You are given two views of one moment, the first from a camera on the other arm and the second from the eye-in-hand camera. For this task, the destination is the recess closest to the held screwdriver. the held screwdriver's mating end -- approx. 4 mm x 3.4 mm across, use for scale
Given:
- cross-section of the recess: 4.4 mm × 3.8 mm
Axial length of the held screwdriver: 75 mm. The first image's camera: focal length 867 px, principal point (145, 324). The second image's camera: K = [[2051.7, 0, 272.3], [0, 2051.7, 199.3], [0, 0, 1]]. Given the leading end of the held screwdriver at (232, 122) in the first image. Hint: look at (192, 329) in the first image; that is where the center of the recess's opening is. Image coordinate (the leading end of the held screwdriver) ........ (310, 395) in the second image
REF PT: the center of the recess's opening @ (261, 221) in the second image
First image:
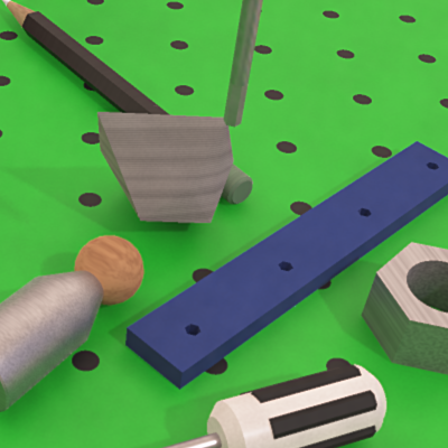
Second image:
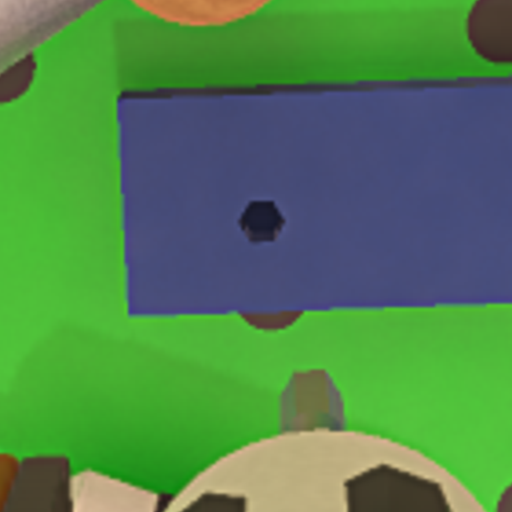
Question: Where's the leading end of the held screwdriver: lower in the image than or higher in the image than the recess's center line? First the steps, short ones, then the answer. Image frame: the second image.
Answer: Tip at (310, 395), recess at (261, 221)
Gap along the axis ≈ 61.8 mm
Pushed straight in, it lands at (298, 208)
Its miss has a component of 13.8 px toward the top of the picture
Scale that way ≈ 10.61 px/mm
Offset = 13.8 / 10.61 = 1.3 mm
So: higher

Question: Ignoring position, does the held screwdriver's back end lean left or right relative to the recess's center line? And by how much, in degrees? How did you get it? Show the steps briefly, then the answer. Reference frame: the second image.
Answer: Tip at (310, 395)
10 mm back along its center line: (313, 443)
If it were straight, that would be at (313, 443)
The difference has a component of 0.0 px left
At about 17.22 px/mm, that's 0.0 / 17.22 = 0.0 mm
Its back end leans asin(0.0 / 10) = 0° that way
So: 0°
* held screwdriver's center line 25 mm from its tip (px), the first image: (250, 12)
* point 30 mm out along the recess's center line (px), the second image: (259, 297)
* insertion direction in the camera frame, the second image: [0.00, -0.19, 0.98]
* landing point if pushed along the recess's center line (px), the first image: (198, 321)
